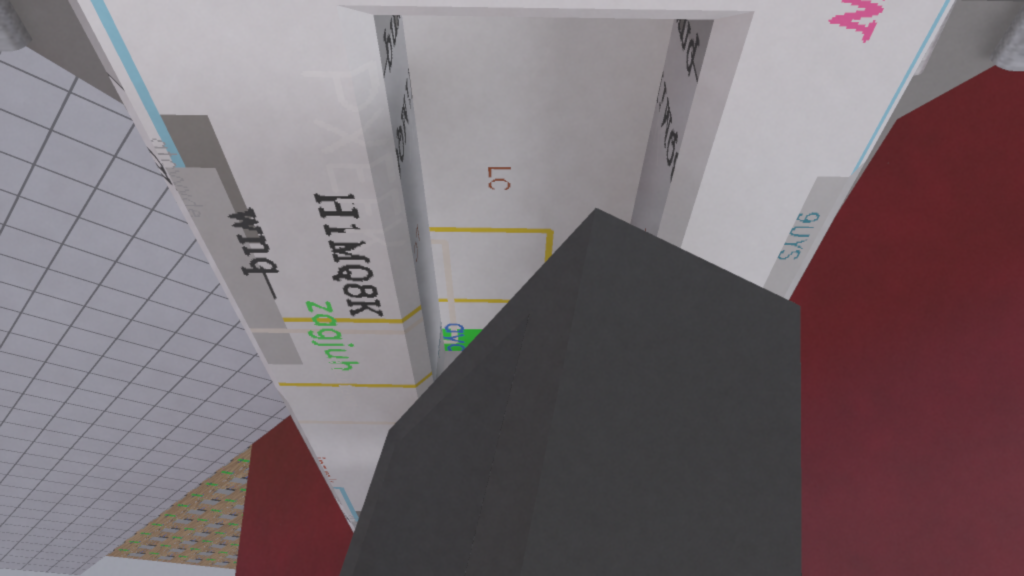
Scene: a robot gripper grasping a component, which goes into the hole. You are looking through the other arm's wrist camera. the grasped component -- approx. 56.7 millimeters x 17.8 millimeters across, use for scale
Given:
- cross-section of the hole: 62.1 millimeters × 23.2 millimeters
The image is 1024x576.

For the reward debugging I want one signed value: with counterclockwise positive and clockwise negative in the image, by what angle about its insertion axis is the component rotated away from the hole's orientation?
-24°
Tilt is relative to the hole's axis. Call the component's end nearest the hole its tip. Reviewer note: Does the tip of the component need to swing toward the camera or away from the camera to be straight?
The tip needs to swing 2° away from the camera.
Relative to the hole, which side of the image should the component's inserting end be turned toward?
Left
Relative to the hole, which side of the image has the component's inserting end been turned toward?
Right
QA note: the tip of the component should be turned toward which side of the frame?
Left
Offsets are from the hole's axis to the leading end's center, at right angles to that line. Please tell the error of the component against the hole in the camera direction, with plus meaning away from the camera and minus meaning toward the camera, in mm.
+7.1 mm
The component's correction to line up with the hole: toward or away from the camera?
Toward
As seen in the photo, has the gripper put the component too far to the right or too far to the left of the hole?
It has put it too far to the right.
